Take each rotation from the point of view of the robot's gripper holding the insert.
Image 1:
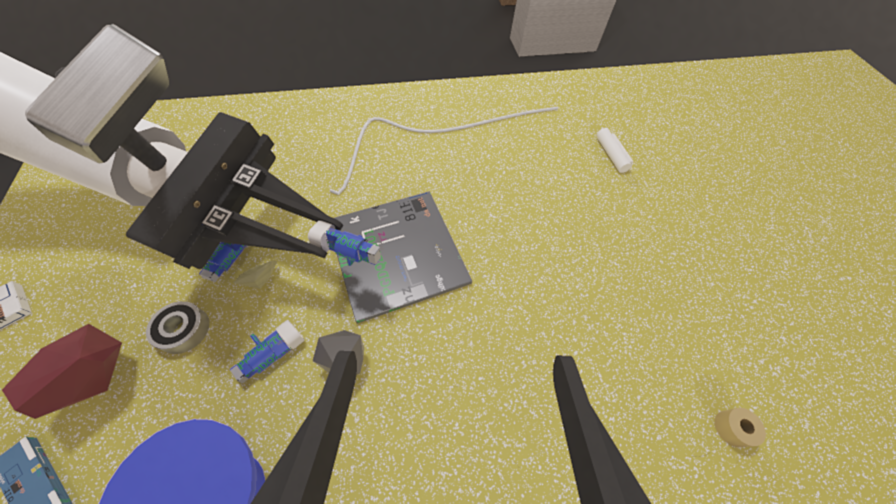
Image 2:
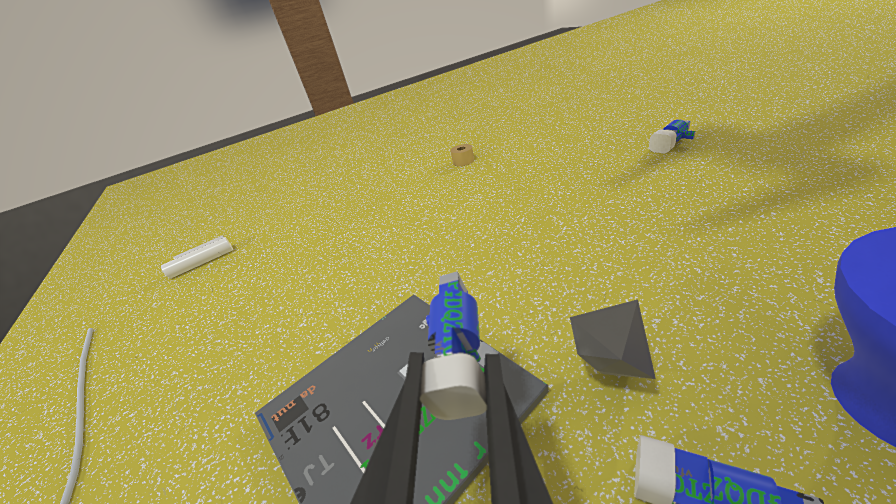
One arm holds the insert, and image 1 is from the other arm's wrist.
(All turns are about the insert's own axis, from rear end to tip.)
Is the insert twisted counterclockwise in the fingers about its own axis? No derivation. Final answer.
Yes
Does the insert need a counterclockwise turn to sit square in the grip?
No
